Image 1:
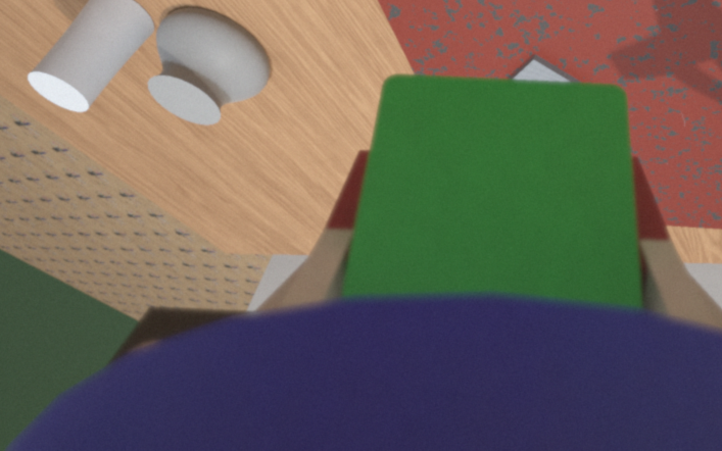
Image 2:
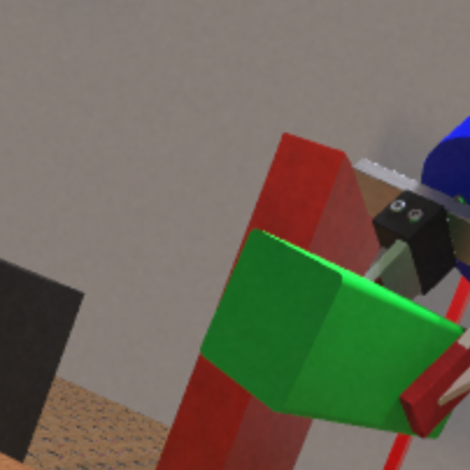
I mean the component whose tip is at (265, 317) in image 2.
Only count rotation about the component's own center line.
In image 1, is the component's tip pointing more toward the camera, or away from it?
Away
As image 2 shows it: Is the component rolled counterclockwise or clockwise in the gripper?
Counterclockwise
